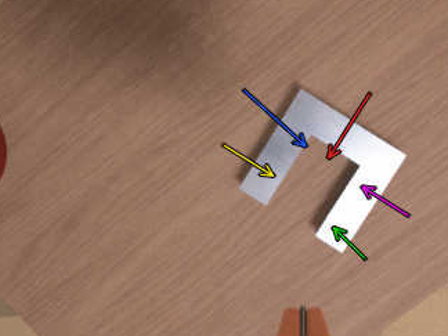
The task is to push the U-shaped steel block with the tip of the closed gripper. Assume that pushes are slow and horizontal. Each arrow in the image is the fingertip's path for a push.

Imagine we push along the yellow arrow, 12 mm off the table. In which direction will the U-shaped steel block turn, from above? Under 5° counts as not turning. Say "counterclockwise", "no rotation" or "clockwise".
counterclockwise
